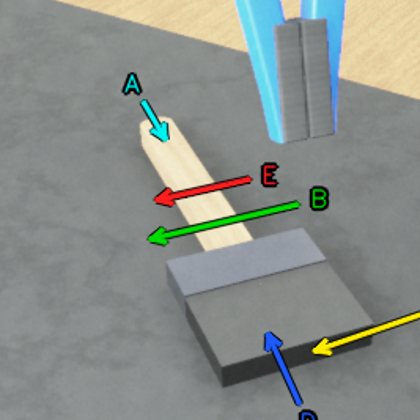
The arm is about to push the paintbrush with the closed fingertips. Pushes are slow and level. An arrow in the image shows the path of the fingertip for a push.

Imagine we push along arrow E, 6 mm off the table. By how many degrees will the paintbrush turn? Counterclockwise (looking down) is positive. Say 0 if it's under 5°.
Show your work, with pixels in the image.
The push goes from (248, 179) to (157, 199).
In the image, it goes mostly left.
The center of mass is at (236, 256).
The push's line passes above the center of mass.
Pushing left, above the center of mass, turns it counterclockwise.
Answer: 21
